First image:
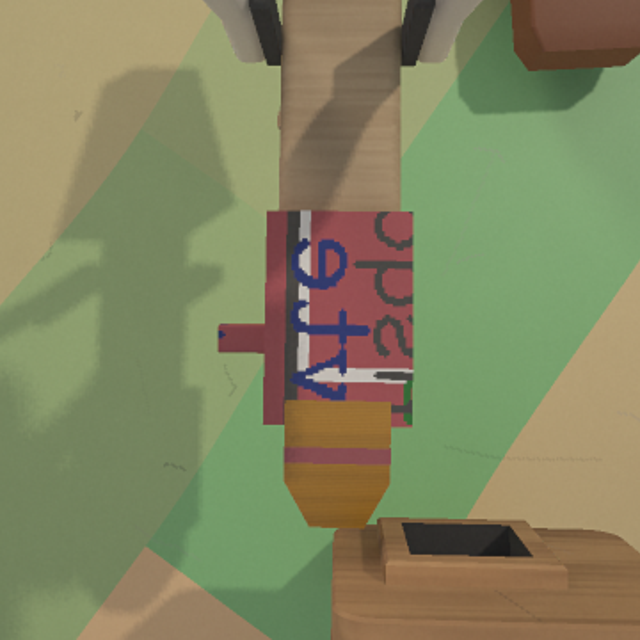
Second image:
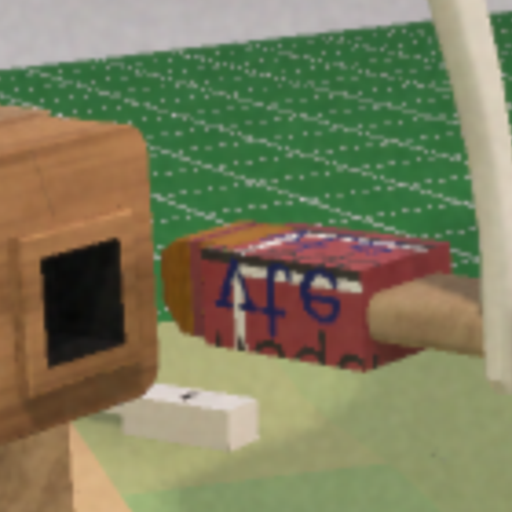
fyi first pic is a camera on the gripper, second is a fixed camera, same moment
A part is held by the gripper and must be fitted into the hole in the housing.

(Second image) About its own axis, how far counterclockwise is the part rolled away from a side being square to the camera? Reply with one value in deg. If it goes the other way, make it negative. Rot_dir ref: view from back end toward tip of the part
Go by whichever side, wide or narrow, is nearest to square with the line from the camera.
17

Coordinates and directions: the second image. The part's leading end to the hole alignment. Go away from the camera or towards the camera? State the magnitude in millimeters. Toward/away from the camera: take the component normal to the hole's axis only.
14.8 mm towards

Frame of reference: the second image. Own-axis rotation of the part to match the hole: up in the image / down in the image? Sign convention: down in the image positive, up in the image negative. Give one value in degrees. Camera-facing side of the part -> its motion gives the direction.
0
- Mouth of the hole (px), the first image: (463, 538)
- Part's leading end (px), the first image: (336, 520)
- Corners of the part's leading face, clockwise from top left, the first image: (310, 513), (362, 514), (363, 528), (309, 527)
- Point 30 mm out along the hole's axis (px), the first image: (461, 298)
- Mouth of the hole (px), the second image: (83, 302)
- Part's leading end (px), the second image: (178, 271)
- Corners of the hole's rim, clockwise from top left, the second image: (40, 258), (119, 236), (125, 344), (47, 369)
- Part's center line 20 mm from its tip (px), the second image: (293, 289)
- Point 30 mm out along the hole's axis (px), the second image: (259, 331)
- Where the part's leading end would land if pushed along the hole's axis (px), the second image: (167, 269)
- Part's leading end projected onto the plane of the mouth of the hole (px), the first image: (336, 538)
